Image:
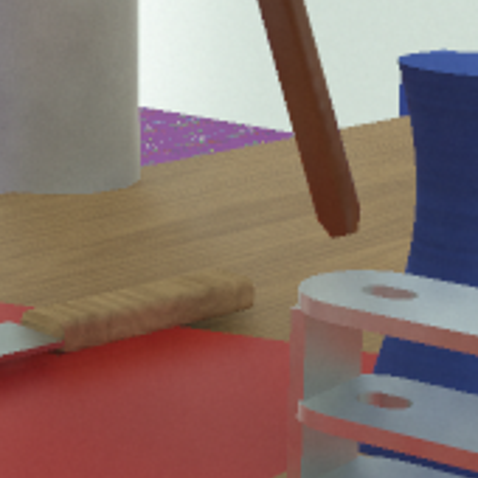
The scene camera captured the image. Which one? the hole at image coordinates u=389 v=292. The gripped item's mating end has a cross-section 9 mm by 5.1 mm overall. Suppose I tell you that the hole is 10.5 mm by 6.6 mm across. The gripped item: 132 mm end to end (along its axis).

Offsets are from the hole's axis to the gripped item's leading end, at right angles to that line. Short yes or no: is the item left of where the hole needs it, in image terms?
Yes
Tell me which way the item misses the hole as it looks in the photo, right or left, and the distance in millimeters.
Left, 8.2 millimeters
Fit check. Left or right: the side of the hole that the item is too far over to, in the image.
Left
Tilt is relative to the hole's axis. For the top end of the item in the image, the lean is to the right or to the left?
left
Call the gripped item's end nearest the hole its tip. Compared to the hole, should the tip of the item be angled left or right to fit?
Left.
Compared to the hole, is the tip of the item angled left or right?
Right.
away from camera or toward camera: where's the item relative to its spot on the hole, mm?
away from camera, 32.1 mm
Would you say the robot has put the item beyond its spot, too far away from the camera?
Yes
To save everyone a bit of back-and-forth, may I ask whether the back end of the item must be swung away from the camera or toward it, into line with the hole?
Toward
